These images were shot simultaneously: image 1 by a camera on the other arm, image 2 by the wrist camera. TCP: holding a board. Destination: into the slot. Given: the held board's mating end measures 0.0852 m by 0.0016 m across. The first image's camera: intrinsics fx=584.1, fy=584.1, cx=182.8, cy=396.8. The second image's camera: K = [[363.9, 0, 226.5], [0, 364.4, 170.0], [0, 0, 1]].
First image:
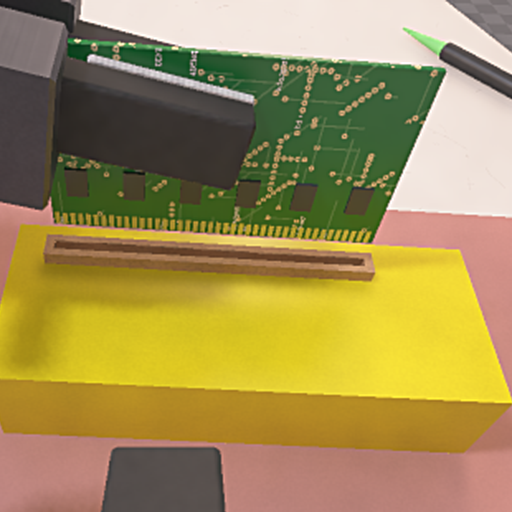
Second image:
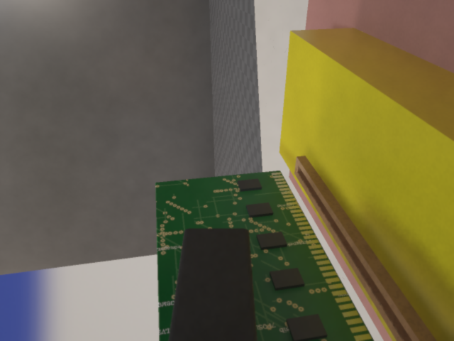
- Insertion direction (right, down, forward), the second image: [0.98, -0.10, 0.15]
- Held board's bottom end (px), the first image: [214, 232]
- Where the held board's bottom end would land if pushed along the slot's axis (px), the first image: [212, 252]
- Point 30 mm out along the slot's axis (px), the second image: [245, 265]
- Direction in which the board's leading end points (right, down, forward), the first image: [-0.06, 0.55, 0.84]
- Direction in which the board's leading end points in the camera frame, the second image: [0.98, -0.09, 0.15]
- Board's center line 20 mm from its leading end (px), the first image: [223, 166]
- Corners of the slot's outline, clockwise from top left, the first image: [58, 240], [360, 258], [362, 265], [57, 247]
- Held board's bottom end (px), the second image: [325, 254]
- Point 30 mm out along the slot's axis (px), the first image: [223, 156]
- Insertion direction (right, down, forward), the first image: [-0.06, 0.55, 0.83]
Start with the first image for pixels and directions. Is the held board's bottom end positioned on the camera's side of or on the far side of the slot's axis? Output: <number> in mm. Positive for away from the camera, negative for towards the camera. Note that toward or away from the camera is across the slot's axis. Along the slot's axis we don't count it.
1
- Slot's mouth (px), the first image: [211, 253]
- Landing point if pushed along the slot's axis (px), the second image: [349, 251]
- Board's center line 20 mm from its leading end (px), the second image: [255, 263]
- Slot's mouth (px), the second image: [349, 250]
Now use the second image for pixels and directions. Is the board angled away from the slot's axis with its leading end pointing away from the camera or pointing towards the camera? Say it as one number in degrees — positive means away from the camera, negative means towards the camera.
0
